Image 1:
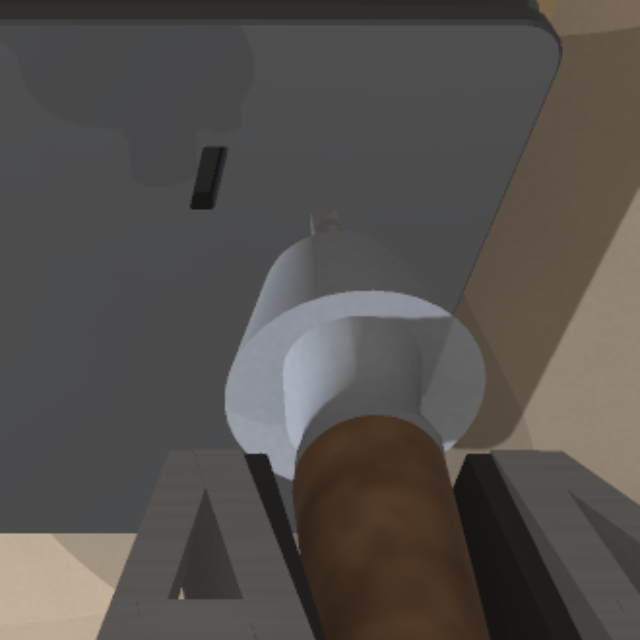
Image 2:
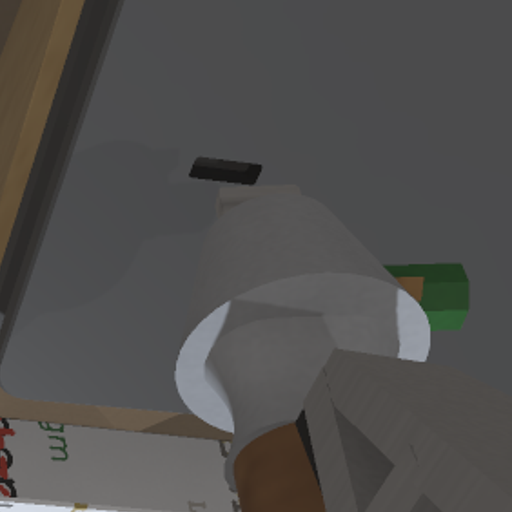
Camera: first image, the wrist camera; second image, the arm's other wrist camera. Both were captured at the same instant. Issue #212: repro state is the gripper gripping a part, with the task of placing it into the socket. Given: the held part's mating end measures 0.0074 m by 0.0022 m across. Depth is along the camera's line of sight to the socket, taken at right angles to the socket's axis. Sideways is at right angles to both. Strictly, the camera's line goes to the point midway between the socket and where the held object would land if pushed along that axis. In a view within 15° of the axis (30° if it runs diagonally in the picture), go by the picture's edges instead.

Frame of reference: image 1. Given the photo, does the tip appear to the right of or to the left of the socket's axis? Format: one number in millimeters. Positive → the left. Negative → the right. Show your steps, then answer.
Tip at (324, 243), socket at (208, 178)
Gap along the axis ≈ 16.5 mm
Pushed straight in, it lands at (286, 137)
Its miss has a component of 86.9 px to the right
Scale that way ≈ 10.57 px/mm
Offset = 86.9 / 10.57 = 8.2 mm
Answer: -8.2

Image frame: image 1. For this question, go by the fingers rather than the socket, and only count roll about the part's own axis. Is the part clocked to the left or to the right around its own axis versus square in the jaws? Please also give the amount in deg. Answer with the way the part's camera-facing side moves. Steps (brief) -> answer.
Across its tip, its midline runs from (311, 245) to (336, 242)
Square in the fingers, that would run from (311, 242) to (336, 244)
So it's rolled about 15° to the left
Answer: Left, 15°

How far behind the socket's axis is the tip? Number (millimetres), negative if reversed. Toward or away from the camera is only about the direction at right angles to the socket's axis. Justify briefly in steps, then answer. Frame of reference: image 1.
Image 1: tip at (324, 243), socket at (208, 178)
Image 2: tip at (256, 194), socket at (225, 171)
Let g be the gap along the axis, d the offset away from image 1's camera, and s the offset to the right in image 1
s ≈ 8.2 mm
In image 1 it looks 8.7 mm out along the axis: 0.62 g + 0.78 d - 0.04 s = 8.7
In image 2 it looks 1.3 mm across the axis (right is positive): 0.94 d + 0.34 s = 1.3
Solving: g = 16.6 mm, d = -1.6 mm
Answer: -1.6

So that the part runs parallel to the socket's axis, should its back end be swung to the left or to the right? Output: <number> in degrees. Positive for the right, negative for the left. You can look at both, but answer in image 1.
5

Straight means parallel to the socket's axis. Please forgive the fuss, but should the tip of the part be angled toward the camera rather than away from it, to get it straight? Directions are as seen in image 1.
Yes

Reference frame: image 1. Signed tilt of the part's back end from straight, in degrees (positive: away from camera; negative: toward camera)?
-8°

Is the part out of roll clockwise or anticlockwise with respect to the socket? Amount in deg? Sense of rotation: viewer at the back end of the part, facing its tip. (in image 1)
Anticlockwise, 15°
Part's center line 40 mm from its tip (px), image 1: (383, 566)
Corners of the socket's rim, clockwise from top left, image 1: (203, 146), (229, 146), (214, 209), (189, 209)
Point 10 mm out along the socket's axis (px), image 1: (226, 241)
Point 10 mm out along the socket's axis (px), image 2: (255, 223)
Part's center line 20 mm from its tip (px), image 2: (297, 349)
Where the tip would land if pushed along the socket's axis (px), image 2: (205, 107)
